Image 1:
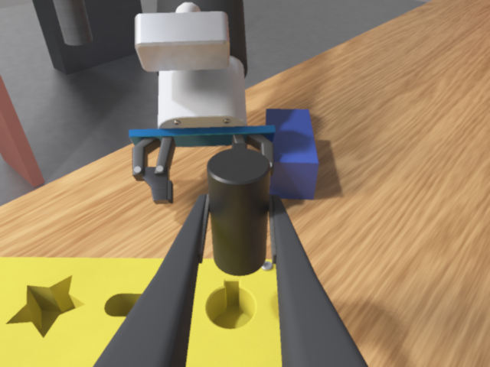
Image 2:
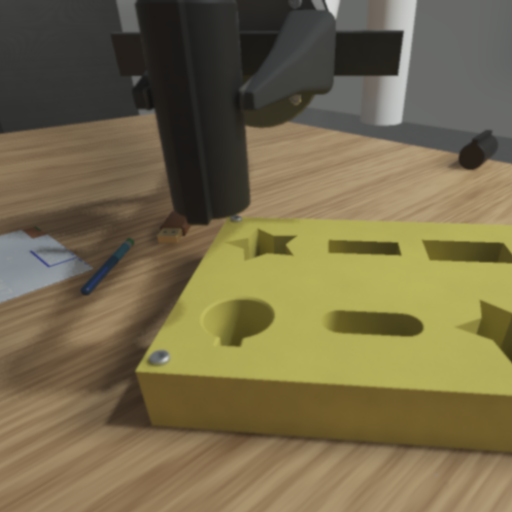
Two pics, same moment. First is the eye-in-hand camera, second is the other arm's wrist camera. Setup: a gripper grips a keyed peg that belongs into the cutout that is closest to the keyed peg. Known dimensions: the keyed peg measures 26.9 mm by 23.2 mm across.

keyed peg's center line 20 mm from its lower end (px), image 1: [239, 222]
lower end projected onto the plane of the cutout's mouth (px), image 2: [225, 312]
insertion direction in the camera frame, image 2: [0.01, 0.82, 0.57]
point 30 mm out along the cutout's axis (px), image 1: [229, 267]
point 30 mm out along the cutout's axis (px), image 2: [229, 237]
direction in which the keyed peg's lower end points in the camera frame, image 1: [0.00, 0.80, 0.60]
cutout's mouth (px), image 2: [237, 316]
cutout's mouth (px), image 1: [231, 305]
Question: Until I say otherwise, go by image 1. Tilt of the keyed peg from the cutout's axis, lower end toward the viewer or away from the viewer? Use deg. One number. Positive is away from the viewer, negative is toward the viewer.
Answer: -1
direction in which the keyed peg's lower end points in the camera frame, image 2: [0.01, 0.81, 0.59]
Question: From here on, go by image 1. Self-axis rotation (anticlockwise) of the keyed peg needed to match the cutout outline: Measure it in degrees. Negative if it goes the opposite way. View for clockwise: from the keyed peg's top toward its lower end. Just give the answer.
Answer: 0
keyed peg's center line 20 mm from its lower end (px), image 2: [203, 134]
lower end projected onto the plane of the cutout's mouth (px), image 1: [240, 308]
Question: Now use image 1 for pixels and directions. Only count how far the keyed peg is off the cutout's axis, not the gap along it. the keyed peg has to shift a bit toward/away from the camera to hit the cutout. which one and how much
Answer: away, 1.8 mm
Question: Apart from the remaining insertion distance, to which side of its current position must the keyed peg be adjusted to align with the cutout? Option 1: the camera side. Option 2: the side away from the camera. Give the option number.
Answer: 2
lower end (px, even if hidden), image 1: [239, 256]
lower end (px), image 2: [212, 205]
